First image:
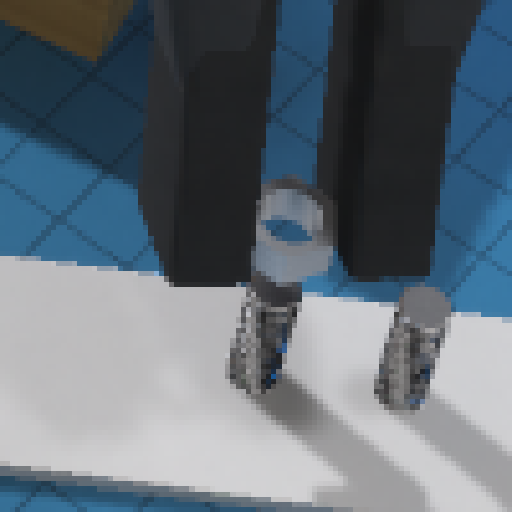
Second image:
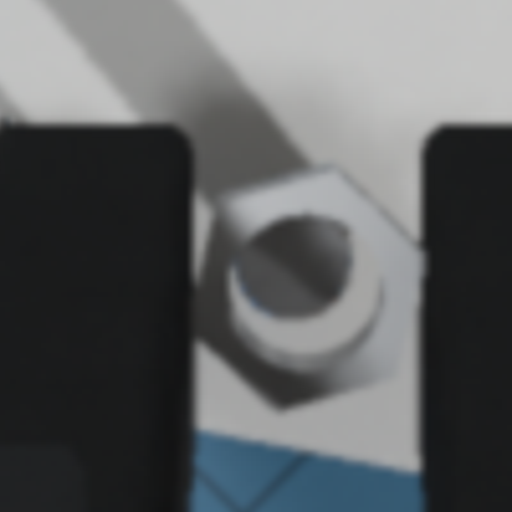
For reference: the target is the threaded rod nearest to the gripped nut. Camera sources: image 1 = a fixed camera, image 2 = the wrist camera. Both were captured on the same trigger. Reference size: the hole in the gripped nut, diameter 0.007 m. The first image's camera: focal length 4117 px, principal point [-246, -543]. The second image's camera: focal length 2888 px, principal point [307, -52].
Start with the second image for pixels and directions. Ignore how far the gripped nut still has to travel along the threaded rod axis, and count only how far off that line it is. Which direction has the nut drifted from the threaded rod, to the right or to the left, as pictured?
It has drifted to the right.
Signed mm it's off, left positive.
-1 mm
